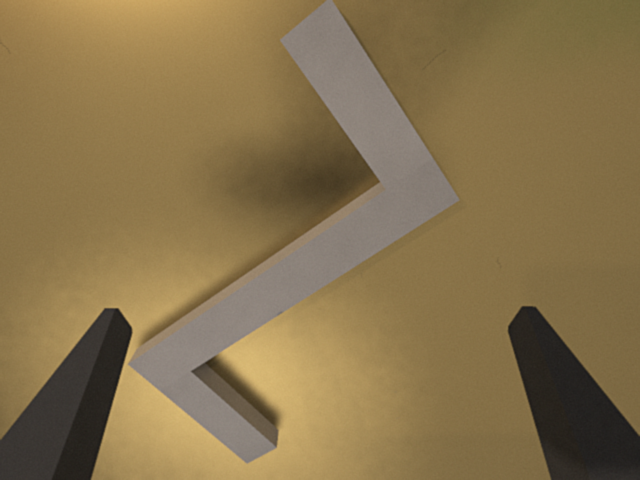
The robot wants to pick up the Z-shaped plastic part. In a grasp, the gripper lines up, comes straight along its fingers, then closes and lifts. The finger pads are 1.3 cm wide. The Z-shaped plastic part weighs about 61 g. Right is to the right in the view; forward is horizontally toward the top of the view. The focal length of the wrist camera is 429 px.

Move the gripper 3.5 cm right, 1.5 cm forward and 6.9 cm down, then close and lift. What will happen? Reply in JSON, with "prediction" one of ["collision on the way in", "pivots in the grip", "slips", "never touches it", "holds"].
{"prediction": "holds"}
